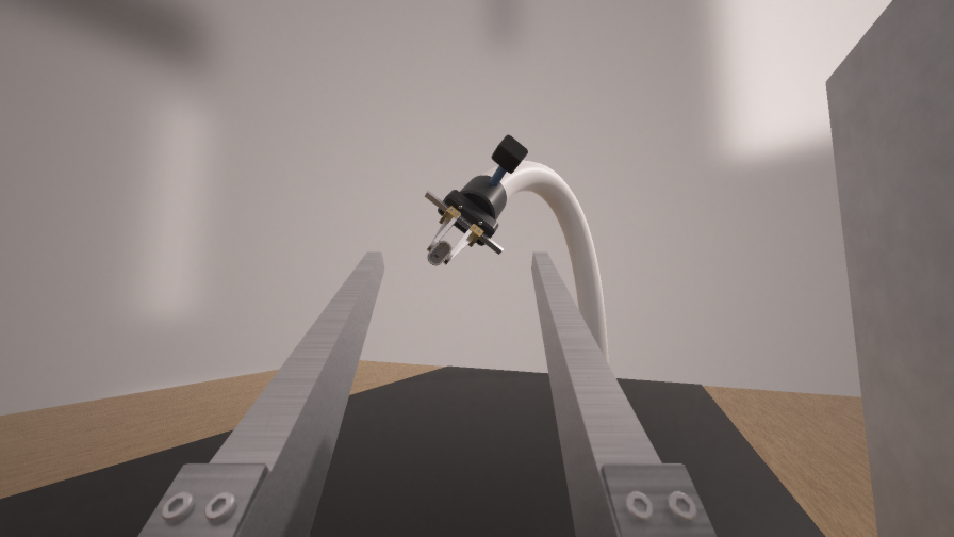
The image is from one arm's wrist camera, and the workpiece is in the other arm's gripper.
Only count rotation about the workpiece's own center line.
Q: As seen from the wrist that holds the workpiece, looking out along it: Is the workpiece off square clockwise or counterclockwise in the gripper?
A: counterclockwise
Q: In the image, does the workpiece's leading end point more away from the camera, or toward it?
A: toward
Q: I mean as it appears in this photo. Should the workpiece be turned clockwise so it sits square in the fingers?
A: no
